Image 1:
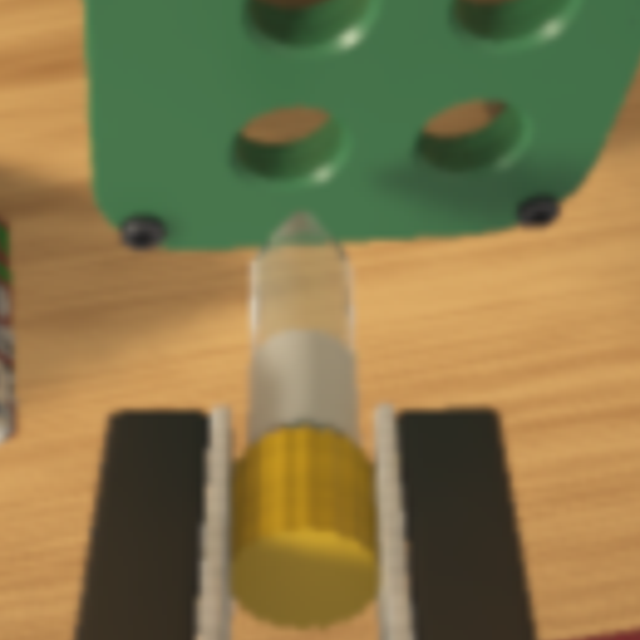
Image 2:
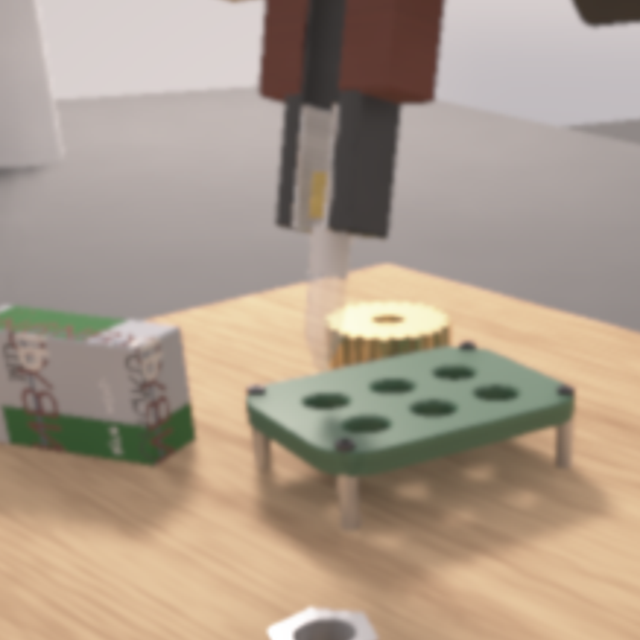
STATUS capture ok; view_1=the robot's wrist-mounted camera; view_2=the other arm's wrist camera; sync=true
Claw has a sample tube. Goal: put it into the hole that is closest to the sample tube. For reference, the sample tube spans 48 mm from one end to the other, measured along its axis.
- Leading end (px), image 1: [301, 220]
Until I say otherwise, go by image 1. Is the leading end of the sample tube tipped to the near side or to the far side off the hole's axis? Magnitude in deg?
18° to the far side
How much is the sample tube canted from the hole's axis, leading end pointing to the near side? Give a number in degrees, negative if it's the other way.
-18
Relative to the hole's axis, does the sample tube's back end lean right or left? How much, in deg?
6° left
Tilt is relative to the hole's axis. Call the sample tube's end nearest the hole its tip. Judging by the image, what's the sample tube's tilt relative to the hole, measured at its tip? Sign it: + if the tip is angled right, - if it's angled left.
6°
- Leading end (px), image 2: [320, 370]
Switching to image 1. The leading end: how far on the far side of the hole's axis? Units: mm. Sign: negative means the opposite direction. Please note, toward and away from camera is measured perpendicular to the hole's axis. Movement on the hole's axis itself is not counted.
1.1
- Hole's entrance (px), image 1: [290, 150]
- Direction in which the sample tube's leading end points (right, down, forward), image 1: [0.00, -0.65, 0.76]
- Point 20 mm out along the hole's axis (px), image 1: [318, 302]
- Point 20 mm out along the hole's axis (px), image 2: [320, 326]
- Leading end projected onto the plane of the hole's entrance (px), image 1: [290, 157]
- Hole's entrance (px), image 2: [326, 401]
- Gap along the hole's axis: 8.7 mm
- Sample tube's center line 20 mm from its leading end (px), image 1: [302, 344]
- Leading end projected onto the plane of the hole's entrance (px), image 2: [322, 401]
